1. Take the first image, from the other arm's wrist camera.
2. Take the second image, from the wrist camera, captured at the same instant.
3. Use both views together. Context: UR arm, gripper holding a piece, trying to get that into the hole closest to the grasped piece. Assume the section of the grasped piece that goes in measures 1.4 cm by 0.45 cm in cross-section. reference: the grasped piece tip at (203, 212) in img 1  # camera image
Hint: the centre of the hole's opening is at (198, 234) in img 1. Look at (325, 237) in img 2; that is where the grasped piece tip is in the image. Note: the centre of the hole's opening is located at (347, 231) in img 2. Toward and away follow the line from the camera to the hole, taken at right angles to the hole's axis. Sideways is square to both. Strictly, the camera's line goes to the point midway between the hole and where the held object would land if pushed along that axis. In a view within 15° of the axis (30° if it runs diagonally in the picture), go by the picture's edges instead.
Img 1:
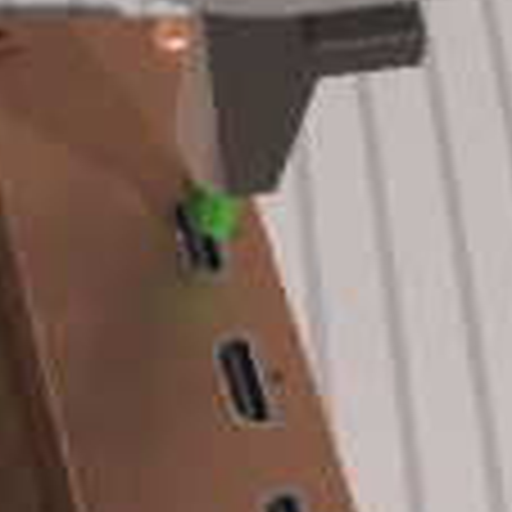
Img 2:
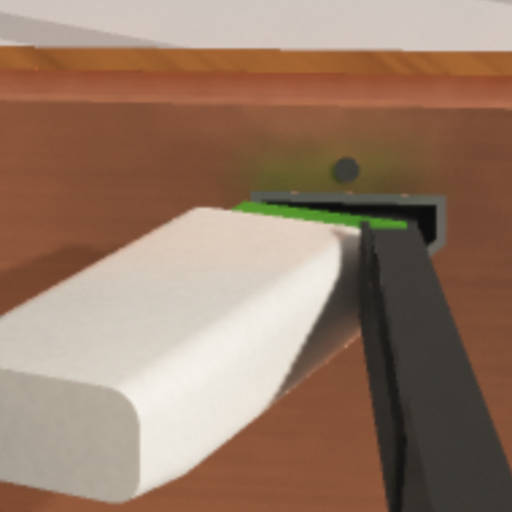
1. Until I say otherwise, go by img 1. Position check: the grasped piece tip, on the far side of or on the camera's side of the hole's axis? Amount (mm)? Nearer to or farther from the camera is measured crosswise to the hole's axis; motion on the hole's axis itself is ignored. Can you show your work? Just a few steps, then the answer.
Img 1: leading end at (203, 212), hole at (198, 234)
Img 2: leading end at (325, 237), hole at (347, 231)
Let g be the gap along the axis, d the offset away from img 1's camera, and s the offset to the right in img 1
s ≈ -0.3 mm
In img 1 it looks 3.4 mm out along the axis: 0.66 g + 0.75 d = 3.4
In img 2 it looks -1.4 mm across the axis (right is positive): -1.0 d + 0.08 s = -1.4
Solving: g = 3.6 mm, d = 1.4 mm
Answer: 1.4 mm to the far side

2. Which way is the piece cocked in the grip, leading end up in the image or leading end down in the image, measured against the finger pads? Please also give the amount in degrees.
27 degrees down

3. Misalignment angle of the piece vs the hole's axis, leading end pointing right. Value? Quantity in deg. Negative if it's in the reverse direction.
8

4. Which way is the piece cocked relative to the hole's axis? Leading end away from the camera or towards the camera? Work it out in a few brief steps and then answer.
If it were straight, the piece would be seen about 42° from end-on
It's seen about 56° from end-on
Its tail end leans 56 - 42 = 14° away from the camera, so its leading end points towards the camera
Answer: towards
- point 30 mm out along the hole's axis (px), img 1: (245, 98)
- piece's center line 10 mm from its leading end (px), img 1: (213, 156)
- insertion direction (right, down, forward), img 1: [-0.17, 0.58, 0.80]
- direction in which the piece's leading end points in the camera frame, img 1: [-0.10, 0.77, 0.63]
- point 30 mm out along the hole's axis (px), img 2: (294, 347)
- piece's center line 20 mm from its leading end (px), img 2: (217, 309)
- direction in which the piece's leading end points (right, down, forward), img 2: [0.45, -0.25, 0.85]
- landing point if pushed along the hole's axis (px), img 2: (330, 226)
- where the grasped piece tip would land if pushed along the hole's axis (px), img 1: (198, 227)

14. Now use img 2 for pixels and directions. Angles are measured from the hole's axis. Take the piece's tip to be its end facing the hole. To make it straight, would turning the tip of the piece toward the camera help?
No

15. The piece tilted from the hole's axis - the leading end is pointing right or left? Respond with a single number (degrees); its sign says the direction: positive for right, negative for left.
14
